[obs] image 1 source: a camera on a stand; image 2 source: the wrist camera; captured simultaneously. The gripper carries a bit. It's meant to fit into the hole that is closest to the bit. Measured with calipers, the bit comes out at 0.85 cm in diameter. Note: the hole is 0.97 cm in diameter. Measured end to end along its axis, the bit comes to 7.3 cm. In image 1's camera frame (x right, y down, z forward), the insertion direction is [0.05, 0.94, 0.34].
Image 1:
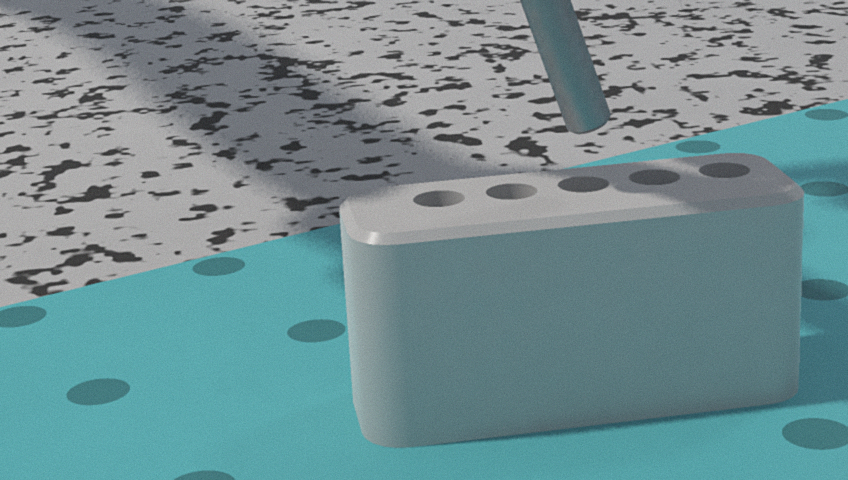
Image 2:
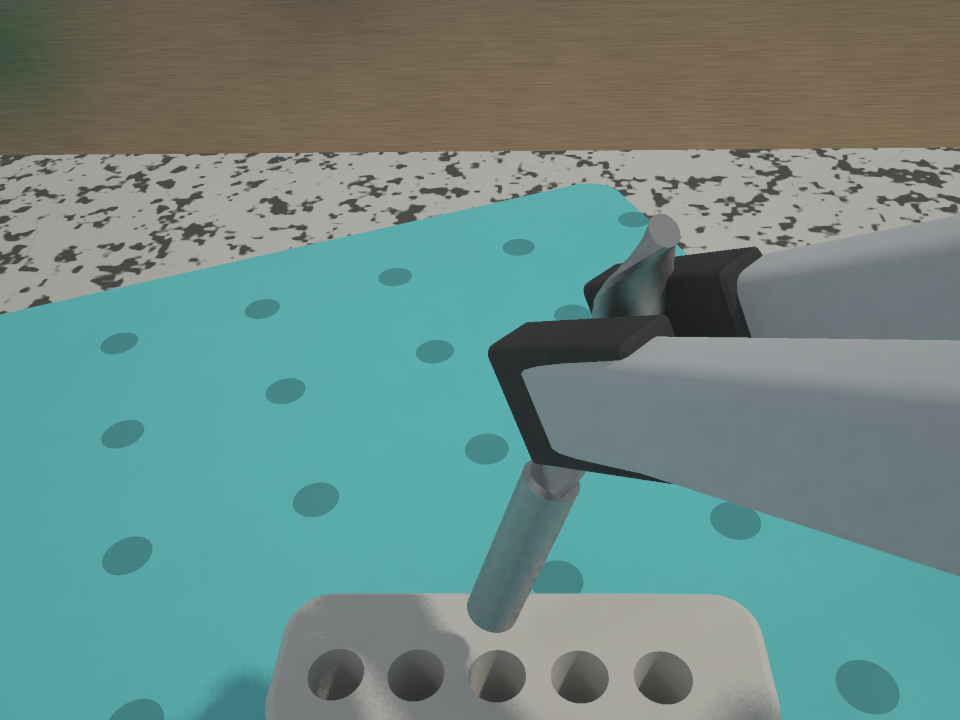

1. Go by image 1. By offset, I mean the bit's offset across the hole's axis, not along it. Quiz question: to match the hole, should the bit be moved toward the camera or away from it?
Away from it
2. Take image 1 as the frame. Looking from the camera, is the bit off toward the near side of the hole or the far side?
Near side
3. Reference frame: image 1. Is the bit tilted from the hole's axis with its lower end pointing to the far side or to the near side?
Far side
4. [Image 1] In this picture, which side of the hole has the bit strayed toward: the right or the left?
It has strayed toward the right.
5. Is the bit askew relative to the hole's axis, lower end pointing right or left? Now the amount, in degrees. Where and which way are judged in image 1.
17° right
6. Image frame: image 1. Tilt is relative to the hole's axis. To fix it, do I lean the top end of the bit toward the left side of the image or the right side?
Right side
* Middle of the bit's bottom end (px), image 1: (590, 125)
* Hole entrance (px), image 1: (583, 184)
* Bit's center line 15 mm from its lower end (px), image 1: (563, 52)
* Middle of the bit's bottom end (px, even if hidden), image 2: (490, 613)
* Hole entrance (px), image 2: (497, 675)
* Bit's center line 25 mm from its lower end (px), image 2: (536, 511)
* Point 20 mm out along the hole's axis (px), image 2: (491, 603)
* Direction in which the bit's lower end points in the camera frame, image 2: [-0.26, 0.76, 0.59]
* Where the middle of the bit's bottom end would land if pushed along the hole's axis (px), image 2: (494, 656)
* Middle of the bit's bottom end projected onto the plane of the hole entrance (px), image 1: (591, 189)
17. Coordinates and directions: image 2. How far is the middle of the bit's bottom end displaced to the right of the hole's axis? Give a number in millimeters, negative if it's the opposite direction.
-0.2
